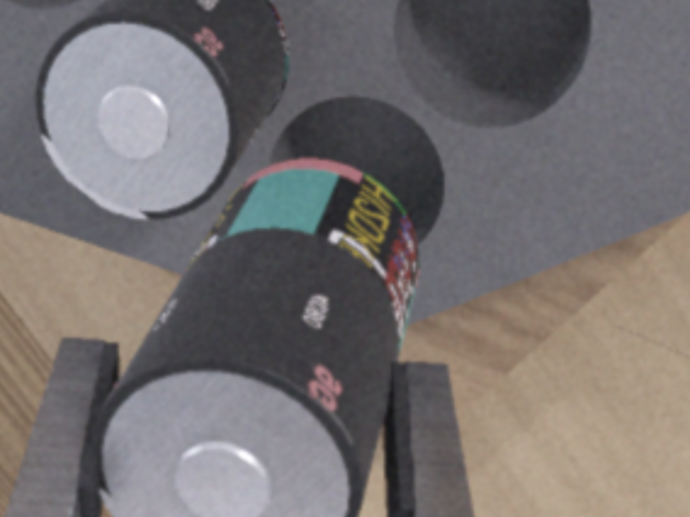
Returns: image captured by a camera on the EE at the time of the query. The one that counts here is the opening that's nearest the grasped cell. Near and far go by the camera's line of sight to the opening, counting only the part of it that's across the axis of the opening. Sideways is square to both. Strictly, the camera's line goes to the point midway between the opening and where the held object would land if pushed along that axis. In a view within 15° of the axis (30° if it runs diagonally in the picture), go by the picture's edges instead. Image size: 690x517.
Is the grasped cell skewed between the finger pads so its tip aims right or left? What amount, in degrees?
right, 11°

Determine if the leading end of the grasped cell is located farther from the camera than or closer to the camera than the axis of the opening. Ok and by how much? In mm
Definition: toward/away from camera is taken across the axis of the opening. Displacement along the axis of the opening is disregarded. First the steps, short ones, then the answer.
Tip at (316, 258), opening at (355, 184)
Gap along the axis ≈ 40.7 mm
Pushed straight in, it lands at (356, 164)
Its miss has a component of 19.0 px closer to the camera
Scale that way ≈ 5.04 px/mm
Offset = 19.0 / 5.04 = 3.8 mm
=> closer, 3.8 mm

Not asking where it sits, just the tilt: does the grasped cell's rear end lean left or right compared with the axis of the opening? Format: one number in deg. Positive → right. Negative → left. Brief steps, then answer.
Tip at (316, 258)
50 mm back along its center line: (245, 429)
If it were straight, that would be at (243, 429)
The difference has a component of 1.6 px right
At about 8.01 px/mm, that's 1.6 / 8.01 = 0.2 mm
Its rear end leans asin(0.2 / 50) = 0° that way
=> 0

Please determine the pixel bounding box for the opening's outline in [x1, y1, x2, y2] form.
[268, 96, 444, 266]

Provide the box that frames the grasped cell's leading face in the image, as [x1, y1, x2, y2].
[215, 158, 419, 348]

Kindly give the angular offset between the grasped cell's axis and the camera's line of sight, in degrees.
27°

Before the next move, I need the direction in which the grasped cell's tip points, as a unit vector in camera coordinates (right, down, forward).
[0.18, -0.57, 0.80]

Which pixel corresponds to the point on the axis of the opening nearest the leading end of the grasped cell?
(316, 280)

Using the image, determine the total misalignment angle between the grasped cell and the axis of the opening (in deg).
0°

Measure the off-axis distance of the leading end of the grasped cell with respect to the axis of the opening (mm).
4.0 mm
